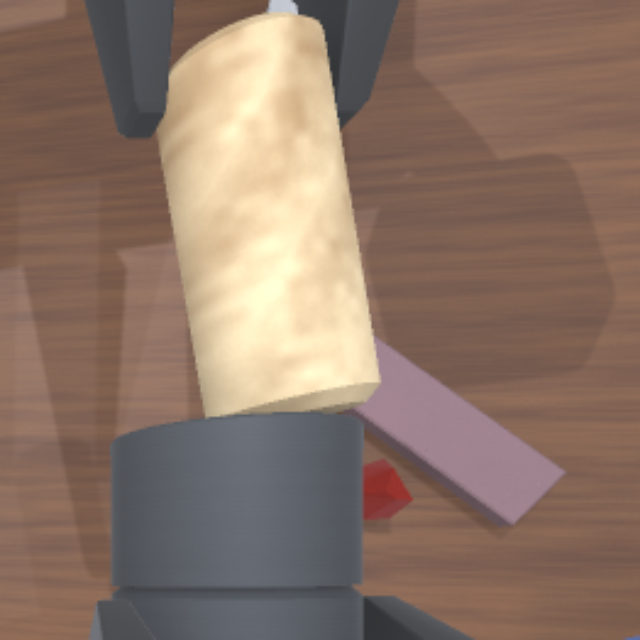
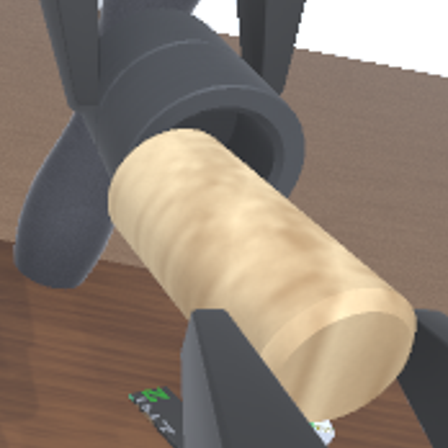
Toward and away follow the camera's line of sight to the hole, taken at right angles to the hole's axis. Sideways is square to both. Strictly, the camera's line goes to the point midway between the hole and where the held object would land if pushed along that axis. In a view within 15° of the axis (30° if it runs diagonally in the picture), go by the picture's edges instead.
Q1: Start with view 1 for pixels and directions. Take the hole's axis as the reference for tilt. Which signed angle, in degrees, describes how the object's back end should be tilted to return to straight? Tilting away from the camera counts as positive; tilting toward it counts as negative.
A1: +4.8°

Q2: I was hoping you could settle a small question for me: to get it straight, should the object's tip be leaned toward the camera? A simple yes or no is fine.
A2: Yes

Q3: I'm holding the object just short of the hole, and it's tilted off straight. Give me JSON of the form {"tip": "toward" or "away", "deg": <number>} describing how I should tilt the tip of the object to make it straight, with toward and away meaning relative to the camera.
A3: {"tip": "toward", "deg": 4.8}

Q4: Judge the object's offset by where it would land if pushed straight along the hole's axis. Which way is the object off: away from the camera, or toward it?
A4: away

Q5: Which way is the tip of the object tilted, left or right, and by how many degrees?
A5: Right, 8.6 degrees

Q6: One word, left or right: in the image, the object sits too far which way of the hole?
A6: right
